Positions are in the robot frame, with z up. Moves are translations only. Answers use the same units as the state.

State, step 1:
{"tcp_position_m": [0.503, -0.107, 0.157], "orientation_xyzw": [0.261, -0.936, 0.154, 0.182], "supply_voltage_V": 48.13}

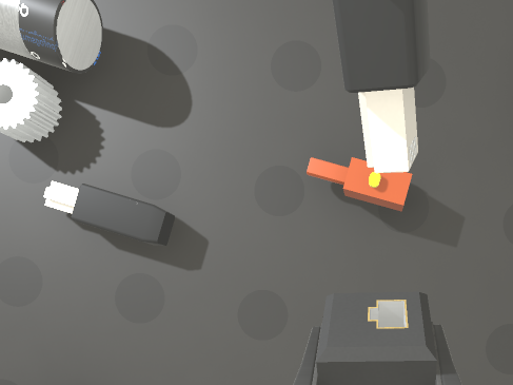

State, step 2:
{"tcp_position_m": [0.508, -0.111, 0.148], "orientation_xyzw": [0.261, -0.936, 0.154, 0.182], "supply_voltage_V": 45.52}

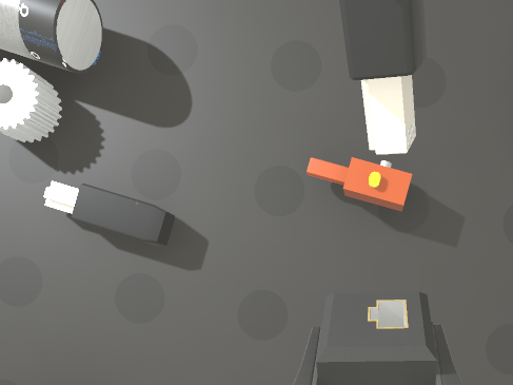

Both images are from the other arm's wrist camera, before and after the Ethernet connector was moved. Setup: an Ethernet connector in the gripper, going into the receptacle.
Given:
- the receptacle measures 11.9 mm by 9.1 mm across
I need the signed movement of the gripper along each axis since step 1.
[0.005, -0.004, -0.009]
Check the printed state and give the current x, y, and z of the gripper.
[0.508, -0.111, 0.148]
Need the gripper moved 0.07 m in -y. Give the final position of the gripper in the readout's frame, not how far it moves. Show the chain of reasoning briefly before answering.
Now at [0.508, -0.111, 0.148]
Move by [0.000, -0.070, 0.000]
x: 0.508 + 0.000 = 0.508
y: -0.111 - 0.070 = -0.181
z: 0.148 + 0.000 = 0.148
Final answer: [0.508, -0.181, 0.148]
